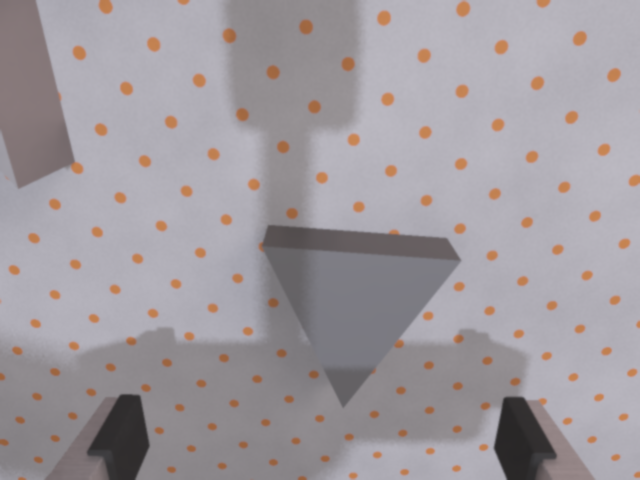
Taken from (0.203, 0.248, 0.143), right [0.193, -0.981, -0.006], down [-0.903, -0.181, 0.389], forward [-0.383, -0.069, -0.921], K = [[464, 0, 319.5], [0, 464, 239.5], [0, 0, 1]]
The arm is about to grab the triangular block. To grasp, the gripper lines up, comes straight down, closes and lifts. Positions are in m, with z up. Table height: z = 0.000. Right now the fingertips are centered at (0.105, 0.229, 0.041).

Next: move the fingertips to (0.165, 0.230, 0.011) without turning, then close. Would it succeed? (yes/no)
no

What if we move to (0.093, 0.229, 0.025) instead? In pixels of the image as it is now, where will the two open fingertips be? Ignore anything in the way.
(160, 413) and (468, 415)
